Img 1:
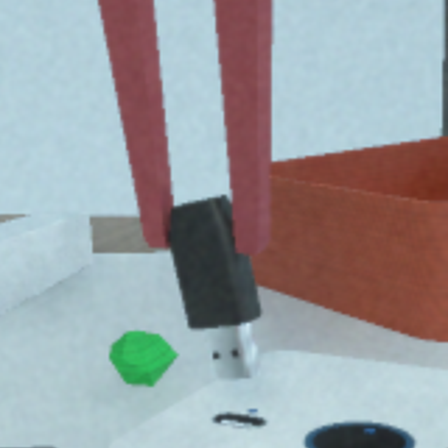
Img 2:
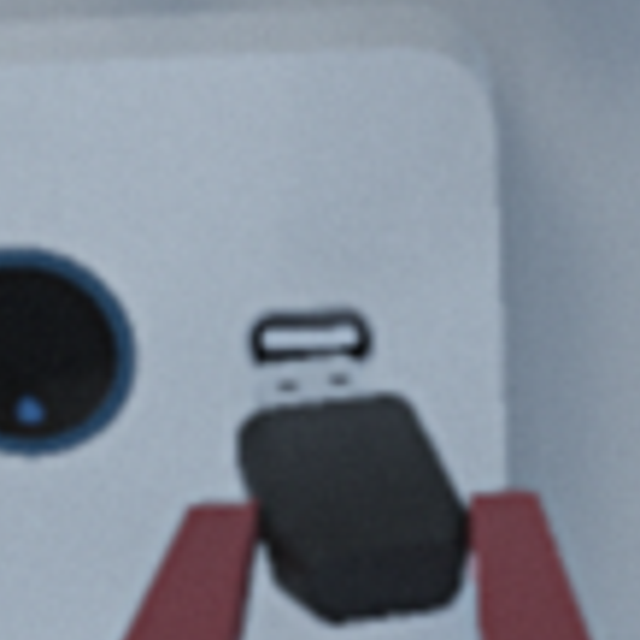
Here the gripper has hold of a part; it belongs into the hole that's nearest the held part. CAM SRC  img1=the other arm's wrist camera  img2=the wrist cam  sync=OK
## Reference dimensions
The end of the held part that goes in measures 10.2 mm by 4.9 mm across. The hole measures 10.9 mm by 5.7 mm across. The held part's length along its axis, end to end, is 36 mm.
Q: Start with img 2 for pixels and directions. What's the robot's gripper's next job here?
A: Swing the part's rear end 12° left, pivoting on its tip. Then guide it straight in.
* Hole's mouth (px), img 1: (239, 420)
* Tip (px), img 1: (237, 376)
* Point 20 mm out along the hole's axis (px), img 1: (235, 328)
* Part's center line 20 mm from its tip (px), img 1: (216, 281)
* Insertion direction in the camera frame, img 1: [0.08, 0.94, 0.34]
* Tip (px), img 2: (304, 385)
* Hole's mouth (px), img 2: (309, 342)
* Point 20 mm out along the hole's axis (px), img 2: (298, 436)
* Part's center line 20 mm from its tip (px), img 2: (346, 485)
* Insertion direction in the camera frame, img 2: [0.02, -0.35, 0.94]
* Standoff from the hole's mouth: 10 mm
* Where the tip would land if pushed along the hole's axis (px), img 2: (309, 342)
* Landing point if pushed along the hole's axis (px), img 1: (239, 420)

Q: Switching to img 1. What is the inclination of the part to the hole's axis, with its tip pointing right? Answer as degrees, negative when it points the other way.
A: 10

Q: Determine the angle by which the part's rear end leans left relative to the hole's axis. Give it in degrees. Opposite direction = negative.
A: 10
